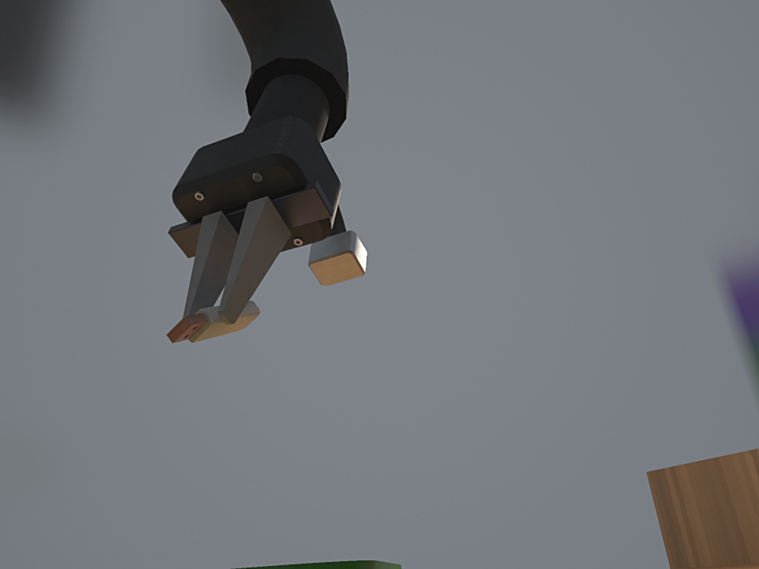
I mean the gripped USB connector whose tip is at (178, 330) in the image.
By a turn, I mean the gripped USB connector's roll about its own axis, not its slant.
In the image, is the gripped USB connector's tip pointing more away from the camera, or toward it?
Toward

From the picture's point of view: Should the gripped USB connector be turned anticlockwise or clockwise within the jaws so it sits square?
Clockwise

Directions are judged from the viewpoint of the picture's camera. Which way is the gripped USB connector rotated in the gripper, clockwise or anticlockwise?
Anticlockwise

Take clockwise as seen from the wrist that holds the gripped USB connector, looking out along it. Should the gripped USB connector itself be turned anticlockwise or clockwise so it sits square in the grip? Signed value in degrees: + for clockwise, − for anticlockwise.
-26.9
